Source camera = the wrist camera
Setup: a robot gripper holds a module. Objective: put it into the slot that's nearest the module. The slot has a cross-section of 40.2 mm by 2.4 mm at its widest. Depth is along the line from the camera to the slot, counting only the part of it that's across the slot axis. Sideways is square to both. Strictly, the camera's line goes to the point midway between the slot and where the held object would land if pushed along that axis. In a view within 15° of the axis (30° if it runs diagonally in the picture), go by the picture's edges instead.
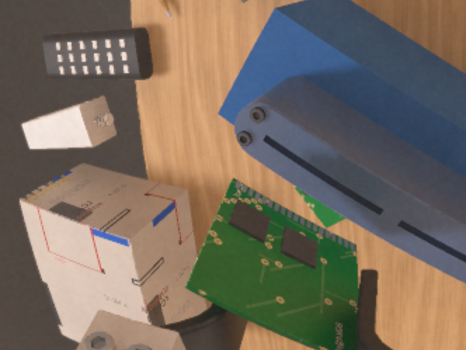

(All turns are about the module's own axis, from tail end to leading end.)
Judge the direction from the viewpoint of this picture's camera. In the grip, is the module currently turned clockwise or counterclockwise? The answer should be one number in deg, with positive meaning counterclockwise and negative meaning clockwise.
-31
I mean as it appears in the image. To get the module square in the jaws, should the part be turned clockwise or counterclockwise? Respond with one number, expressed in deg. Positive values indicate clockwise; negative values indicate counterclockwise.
-31
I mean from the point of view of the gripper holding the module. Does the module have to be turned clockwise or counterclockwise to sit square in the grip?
counterclockwise
